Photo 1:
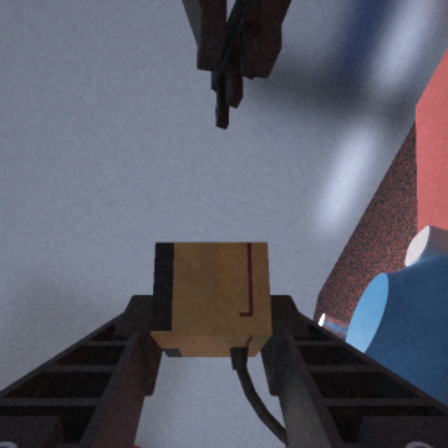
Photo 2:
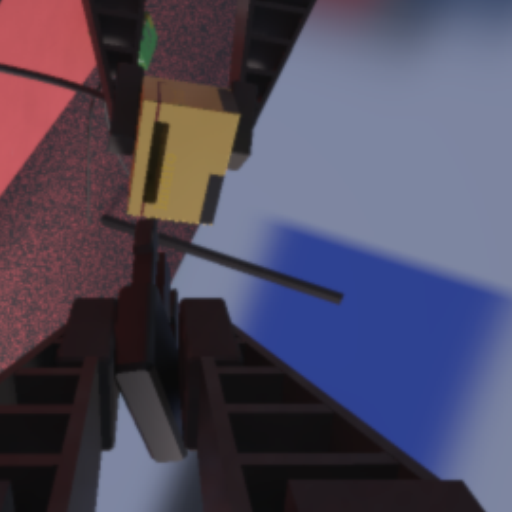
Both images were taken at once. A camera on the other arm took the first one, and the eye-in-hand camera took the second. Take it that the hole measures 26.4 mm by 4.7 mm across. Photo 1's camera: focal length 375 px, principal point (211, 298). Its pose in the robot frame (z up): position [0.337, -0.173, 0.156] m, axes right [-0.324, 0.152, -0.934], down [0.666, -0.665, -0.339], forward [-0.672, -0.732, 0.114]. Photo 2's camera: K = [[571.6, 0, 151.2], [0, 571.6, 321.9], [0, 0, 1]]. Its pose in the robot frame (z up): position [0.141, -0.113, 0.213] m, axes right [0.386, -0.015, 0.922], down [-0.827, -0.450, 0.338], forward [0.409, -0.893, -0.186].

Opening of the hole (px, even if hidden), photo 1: (237, 268)
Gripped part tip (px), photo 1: (234, 101)
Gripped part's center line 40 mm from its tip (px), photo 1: (233, 32)
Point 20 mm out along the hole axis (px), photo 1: (236, 209)
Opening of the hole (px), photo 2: (155, 164)
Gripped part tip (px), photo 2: (158, 260)
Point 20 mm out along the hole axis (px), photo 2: (155, 193)
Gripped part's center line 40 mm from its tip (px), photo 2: (152, 411)
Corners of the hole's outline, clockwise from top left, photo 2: (154, 120), (170, 123), (156, 204), (141, 202)
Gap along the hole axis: 59.8 mm
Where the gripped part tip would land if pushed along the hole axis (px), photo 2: (156, 155)
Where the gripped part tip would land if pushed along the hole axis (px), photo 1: (238, 264)
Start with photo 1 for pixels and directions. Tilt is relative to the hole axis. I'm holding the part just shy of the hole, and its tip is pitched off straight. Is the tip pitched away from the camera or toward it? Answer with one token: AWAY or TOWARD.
TOWARD
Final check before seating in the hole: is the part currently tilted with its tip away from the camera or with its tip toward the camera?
It is tilted with its tip 8.9° toward the camera.
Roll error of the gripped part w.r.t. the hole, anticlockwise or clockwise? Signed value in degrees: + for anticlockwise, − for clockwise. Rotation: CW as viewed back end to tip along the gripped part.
22.3
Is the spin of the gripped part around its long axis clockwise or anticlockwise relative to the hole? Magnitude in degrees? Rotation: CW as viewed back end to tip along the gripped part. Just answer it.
Anticlockwise, 22.3°
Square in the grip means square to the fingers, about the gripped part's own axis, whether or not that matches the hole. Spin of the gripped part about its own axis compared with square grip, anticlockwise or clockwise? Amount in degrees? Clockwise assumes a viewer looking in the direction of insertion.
Anticlockwise, 13.9°
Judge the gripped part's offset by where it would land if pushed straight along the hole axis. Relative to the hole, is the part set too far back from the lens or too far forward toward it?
Too far forward toward the lens, 3.0 mm.
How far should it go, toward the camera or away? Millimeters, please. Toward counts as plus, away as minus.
-3.0 mm
